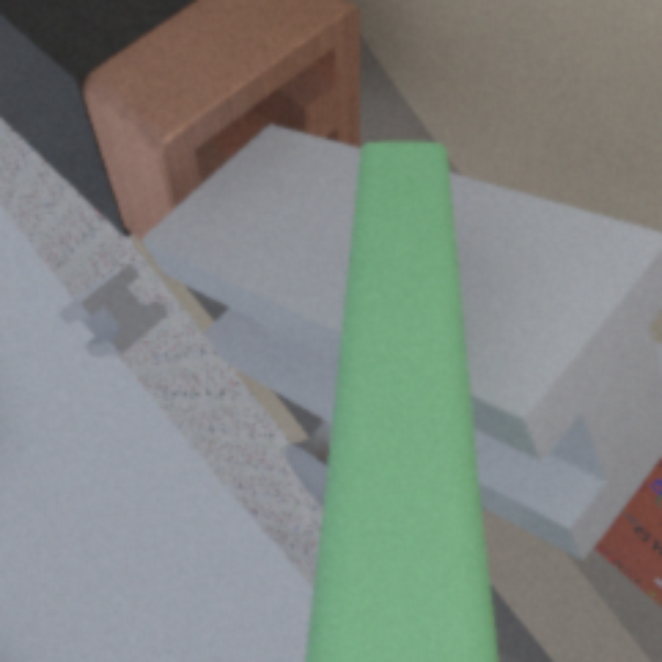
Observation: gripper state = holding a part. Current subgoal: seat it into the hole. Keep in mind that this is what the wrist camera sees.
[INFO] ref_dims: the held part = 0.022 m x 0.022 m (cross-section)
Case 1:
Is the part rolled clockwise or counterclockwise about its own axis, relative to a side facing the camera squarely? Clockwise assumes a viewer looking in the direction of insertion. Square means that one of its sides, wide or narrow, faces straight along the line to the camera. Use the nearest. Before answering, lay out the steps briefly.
Across its tip, its midline runs from [184, 303] to [304, 190]
Square to the camera, that would run from [212, 325] to [280, 165]
So it's rolled about 30° clockwise
=> Clockwise

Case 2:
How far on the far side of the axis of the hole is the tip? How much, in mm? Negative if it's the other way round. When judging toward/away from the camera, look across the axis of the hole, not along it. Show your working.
Tip at [246, 245], hole at [273, 155]
Gap along the axis ≈ 7.1 mm
Pushed straight in, it lands at [209, 213]
Its miss has a component of 12.3 px to the near side
Scale that way ≈ 3.8 px/mm
Offset = 12.3 / 3.8 = 3.2 mm
=> -3.2

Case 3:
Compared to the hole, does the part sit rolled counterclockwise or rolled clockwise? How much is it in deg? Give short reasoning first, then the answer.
Across its tip, its midline runs from [184, 303] to [304, 190]
Matched to the hole, that would run from [182, 300] to [306, 193]
So it's rolled about 3° counterclockwise
=> Counterclockwise, 3 degrees

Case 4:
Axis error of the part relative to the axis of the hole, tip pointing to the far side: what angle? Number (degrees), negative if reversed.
24

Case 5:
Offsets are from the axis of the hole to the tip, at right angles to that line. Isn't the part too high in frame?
No

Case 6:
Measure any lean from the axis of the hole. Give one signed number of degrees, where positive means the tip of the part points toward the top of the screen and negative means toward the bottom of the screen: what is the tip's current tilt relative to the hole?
-12

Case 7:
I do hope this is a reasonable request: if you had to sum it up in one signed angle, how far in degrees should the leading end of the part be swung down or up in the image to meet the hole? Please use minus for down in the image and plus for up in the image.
+12°

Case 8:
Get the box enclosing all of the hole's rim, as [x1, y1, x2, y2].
[197, 56, 337, 248]

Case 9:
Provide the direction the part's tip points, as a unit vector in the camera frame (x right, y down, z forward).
[-0.68, -0.27, 0.68]

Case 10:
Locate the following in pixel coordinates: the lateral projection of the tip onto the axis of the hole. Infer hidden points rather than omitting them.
[310, 185]
